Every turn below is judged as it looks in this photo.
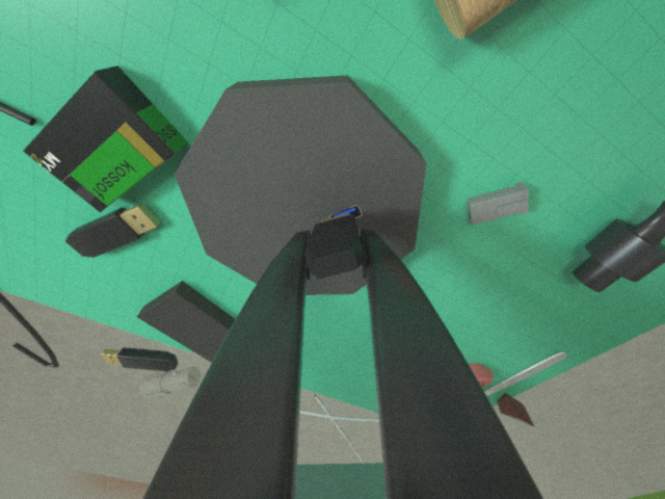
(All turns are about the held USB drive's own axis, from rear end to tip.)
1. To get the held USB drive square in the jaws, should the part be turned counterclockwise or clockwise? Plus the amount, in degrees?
clockwise, 15°

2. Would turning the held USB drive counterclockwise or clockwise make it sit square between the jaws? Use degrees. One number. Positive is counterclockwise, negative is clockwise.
-15
